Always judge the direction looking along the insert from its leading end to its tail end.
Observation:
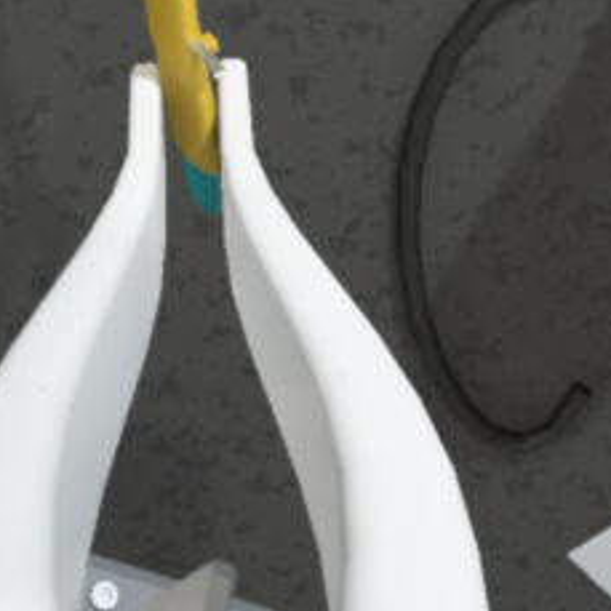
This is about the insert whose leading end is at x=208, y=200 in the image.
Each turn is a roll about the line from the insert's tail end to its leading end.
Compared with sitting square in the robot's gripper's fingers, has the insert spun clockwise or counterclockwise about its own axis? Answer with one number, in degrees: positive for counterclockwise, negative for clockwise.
-21.9
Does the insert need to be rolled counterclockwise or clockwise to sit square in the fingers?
Counterclockwise
